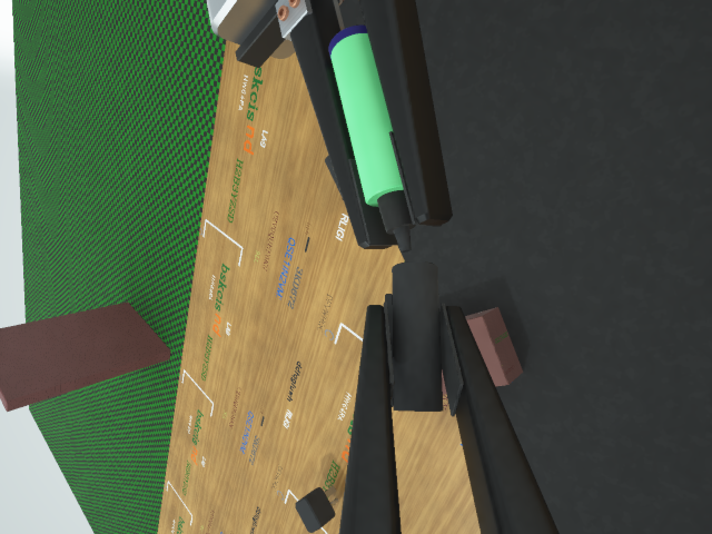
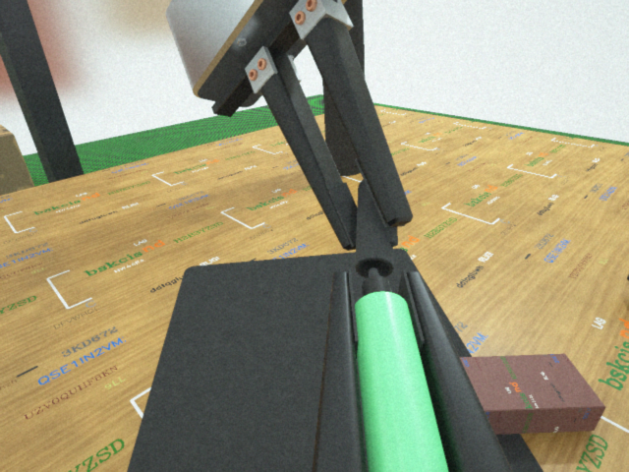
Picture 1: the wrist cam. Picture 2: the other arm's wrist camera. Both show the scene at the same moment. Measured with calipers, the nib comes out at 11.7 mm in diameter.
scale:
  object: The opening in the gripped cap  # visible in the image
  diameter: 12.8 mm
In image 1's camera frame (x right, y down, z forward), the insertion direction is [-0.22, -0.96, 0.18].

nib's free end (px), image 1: (406, 250)
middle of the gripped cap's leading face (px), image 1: (414, 267)
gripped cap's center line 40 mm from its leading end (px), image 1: (417, 384)
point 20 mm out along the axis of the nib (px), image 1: (420, 307)
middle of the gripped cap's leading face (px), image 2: (374, 269)
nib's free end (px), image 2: (373, 271)
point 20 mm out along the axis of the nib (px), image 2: (367, 240)
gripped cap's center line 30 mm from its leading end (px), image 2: (374, 215)
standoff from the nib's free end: 5.7 mm
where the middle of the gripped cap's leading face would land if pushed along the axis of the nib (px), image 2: (375, 278)
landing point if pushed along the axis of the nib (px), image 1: (410, 252)
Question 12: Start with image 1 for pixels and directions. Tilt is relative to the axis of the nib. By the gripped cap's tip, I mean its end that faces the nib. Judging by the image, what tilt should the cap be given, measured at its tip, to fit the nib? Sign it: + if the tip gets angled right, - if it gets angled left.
-12°
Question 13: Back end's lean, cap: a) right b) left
b
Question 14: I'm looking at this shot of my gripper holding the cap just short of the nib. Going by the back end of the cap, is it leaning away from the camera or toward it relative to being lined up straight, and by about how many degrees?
Toward the camera, 8°
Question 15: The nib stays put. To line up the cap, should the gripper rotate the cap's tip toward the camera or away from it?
Rotate the tip 8° toward the camera.
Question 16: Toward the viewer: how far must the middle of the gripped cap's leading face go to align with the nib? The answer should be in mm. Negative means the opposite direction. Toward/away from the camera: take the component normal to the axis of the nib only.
4.1
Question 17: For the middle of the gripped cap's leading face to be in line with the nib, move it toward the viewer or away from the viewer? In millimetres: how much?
toward, 4.1 mm
